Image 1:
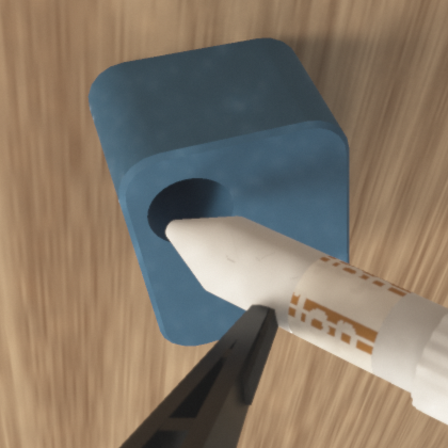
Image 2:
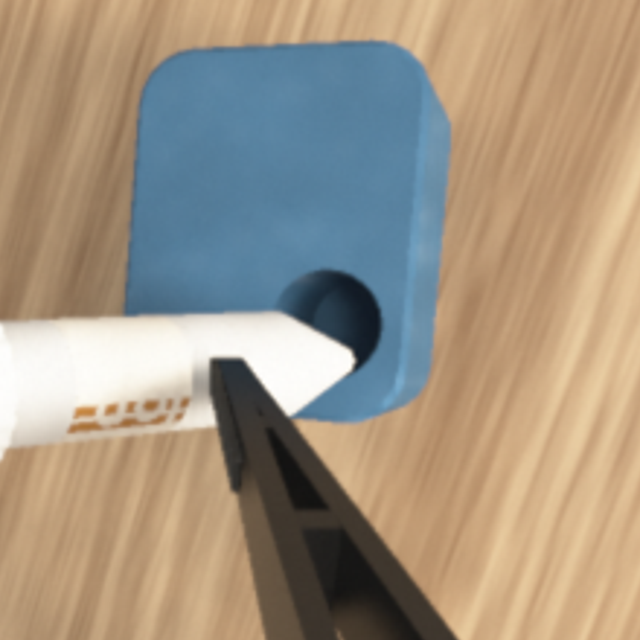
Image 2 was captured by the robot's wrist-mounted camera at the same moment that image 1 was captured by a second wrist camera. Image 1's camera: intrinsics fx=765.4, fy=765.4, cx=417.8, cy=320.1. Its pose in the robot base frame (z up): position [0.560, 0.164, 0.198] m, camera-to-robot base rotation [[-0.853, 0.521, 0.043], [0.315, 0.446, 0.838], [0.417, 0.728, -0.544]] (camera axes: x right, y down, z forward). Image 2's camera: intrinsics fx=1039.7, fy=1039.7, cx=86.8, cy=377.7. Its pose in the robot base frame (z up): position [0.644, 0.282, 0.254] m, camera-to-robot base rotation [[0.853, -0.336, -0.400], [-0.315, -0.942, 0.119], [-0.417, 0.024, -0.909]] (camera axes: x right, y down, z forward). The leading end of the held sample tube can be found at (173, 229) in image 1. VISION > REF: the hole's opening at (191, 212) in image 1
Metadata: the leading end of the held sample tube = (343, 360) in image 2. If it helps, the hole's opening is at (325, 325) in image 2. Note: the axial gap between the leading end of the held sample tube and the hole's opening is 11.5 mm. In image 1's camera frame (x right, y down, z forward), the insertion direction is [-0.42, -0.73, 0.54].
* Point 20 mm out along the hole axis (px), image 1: (212, 264)
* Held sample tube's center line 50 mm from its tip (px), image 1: (338, 307)
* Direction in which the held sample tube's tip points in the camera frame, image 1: [-0.85, -0.39, 0.35]
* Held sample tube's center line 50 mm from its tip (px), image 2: (125, 376)
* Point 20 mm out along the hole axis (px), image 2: (302, 322)
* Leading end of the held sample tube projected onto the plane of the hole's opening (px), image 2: (354, 359)
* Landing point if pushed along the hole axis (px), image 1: (162, 199)

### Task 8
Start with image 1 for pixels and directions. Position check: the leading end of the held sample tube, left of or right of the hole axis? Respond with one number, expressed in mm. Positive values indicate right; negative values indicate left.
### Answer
-5.7

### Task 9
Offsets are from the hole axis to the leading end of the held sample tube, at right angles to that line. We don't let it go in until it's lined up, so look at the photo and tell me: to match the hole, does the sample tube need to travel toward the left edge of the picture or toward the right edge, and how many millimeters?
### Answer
Toward the right edge, 5.7 mm

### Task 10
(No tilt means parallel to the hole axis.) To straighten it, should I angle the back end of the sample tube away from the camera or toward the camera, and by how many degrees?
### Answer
Away from the camera, 3 degrees

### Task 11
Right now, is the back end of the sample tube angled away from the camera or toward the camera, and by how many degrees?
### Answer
Toward the camera, 3 degrees

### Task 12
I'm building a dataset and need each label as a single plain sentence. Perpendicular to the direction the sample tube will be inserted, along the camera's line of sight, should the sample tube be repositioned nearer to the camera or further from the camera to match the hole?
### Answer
It should be repositioned further from the camera.

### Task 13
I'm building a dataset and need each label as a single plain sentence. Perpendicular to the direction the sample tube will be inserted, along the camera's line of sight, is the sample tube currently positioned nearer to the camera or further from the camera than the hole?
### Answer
It is positioned nearer to the camera.

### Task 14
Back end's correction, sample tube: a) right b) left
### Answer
b

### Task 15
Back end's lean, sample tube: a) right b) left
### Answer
a
